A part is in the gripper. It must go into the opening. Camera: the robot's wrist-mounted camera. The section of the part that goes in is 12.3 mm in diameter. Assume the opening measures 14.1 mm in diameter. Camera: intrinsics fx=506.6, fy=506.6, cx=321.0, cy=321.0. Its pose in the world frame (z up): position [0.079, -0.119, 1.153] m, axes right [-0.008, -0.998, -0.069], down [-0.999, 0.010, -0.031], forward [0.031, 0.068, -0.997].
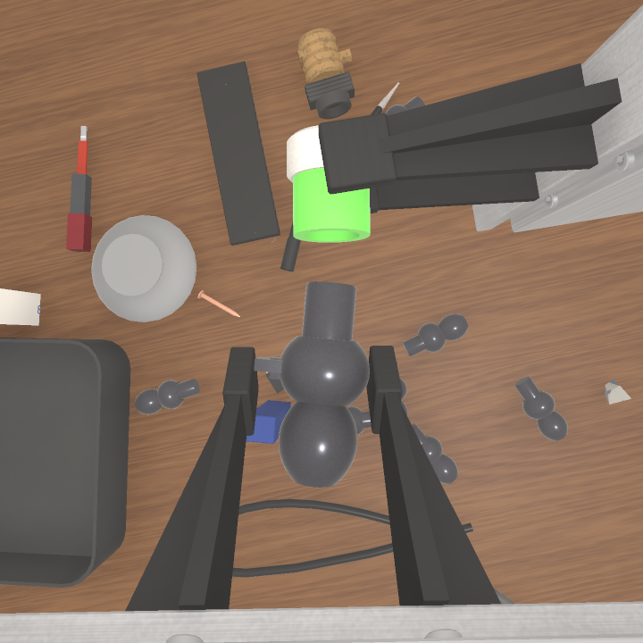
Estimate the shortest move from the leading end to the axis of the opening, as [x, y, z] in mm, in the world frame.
[0.0, 0.1, -3.2]

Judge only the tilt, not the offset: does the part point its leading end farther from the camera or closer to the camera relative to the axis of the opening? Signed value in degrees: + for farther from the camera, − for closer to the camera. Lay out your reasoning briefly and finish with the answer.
Leading end at [331, 284]
30 mm back along its center line: [320, 407]
If it were straight, that would be at [332, 408]
The difference has a component of 0.1 px closer to the camera
At about 0.63 px/mm, that's 0.1 / 0.63 = 0.2 mm
Its back end leans asin(0.2 / 30) = 0° that way
So: 0

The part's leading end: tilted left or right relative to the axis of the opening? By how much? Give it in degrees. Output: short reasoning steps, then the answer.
Leading end at [331, 284]
30 mm back along its center line: [320, 407]
If it were straight, that would be at [332, 408]
The difference has a component of 11.9 px left
At about 4.12 px/mm, that's 11.9 / 4.12 = 2.9 mm
Its back end leans asin(2.9 / 30) = 6° that way, so its leading end points right
So: 6° right

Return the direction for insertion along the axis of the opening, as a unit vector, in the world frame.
[1.00, 0.00, 0.01]

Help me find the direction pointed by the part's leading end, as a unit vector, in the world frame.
[1.00, -0.10, 0.01]

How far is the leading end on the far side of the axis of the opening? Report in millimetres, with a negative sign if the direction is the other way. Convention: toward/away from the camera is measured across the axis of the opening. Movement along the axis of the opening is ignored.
-3.2

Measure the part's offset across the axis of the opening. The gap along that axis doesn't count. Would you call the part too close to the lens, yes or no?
Yes
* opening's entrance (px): [331, 235]
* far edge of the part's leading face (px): [331, 286]
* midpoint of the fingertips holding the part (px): [312, 367]
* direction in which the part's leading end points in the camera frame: [0.09, -1.00, 0.02]
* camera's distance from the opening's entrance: 12.9 cm
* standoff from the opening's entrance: 12.5 mm
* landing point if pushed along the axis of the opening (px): [331, 233]
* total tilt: 6°
